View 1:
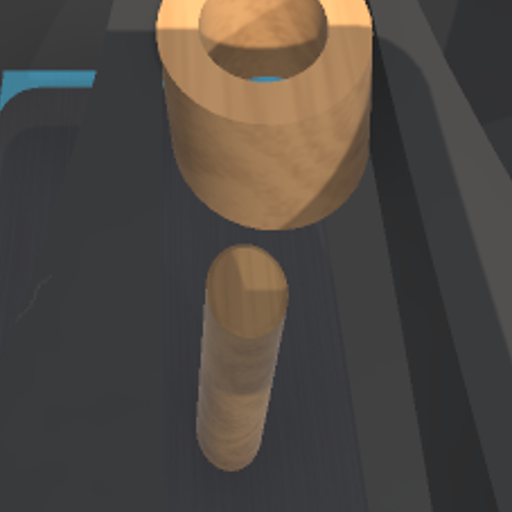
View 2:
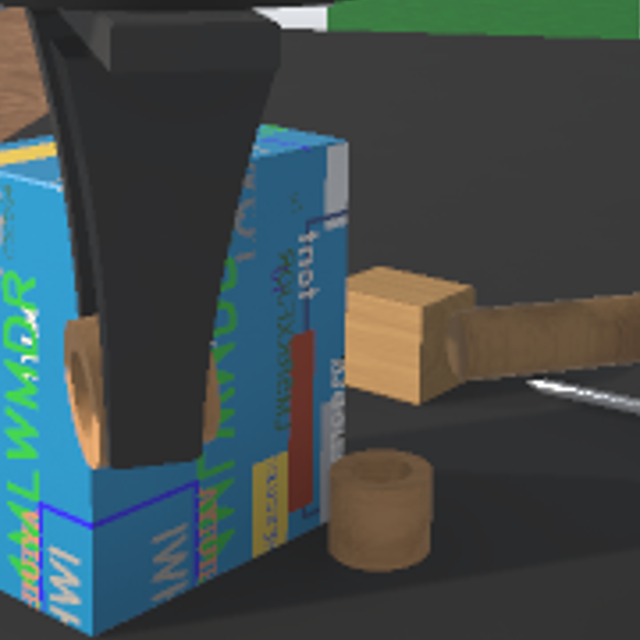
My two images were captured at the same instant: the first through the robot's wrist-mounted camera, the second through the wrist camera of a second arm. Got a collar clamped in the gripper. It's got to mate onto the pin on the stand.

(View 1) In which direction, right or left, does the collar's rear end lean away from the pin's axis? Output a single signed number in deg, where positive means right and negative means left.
-7
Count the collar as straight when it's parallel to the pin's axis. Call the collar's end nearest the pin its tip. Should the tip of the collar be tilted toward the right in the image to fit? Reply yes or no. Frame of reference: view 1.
no
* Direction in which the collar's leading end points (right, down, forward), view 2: [0.89, -0.13, 0.44]
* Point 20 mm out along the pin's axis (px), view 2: [333, 358]
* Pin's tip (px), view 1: [247, 286]
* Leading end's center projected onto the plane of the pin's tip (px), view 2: [456, 343]
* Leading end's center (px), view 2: [198, 369]
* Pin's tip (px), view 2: [456, 346]
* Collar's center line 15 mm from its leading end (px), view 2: [97, 391]
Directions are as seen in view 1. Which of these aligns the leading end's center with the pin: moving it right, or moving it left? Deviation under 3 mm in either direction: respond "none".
none
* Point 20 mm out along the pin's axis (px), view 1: [256, 216]
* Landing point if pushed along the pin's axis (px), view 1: [247, 289]
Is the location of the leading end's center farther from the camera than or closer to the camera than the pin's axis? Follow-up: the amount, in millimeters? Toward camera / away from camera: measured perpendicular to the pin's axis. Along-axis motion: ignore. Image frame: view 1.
Closer, 0.3 mm
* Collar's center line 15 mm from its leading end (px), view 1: [263, 39]
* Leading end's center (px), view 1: [269, 129]
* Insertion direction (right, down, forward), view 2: [0.93, -0.03, 0.36]
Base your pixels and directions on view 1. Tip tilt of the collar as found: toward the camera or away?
As found, the tip is tilted 4° toward the camera.
